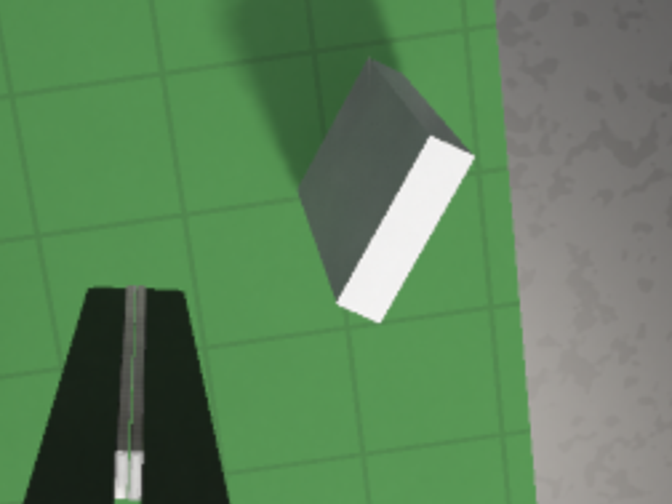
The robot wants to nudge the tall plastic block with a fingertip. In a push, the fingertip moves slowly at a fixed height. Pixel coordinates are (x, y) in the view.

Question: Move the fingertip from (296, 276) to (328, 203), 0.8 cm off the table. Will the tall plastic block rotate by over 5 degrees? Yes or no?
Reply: No
